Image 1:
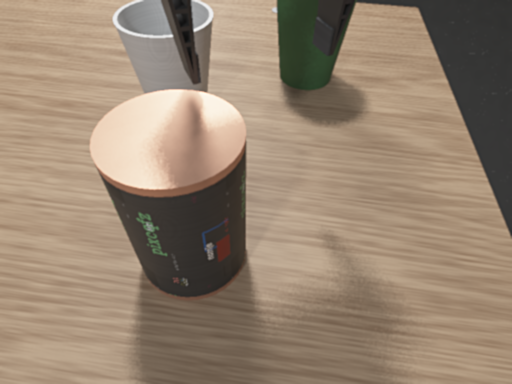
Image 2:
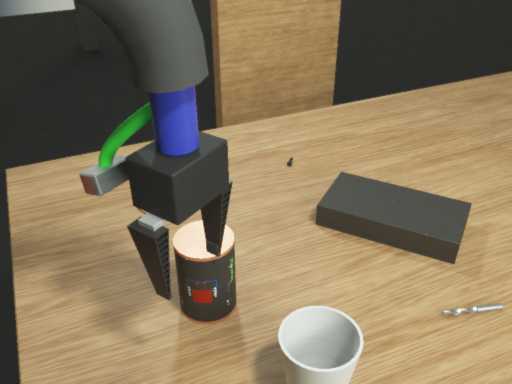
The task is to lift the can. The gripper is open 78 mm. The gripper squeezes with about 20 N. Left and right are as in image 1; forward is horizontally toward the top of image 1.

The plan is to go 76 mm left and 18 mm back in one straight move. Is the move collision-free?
Yes
